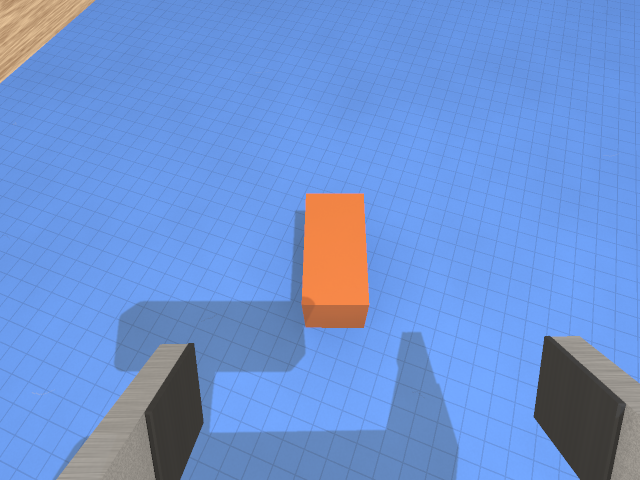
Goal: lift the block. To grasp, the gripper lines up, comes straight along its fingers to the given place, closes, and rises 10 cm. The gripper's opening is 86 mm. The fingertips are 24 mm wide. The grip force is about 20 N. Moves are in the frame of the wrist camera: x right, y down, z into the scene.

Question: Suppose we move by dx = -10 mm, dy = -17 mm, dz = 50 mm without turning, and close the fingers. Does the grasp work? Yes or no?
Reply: No
